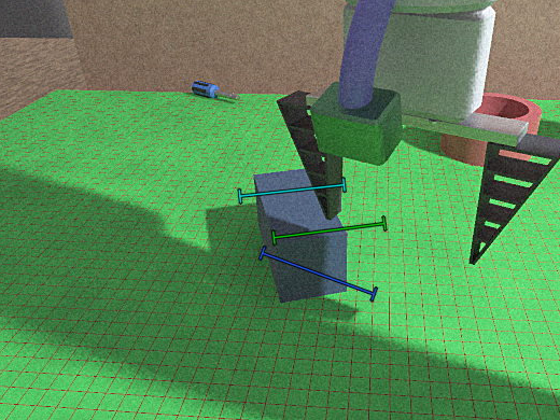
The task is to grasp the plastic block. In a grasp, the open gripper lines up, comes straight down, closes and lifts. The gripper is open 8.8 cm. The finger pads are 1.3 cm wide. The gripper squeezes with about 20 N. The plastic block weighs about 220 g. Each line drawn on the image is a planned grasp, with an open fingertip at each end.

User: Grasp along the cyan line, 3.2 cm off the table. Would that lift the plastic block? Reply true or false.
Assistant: true
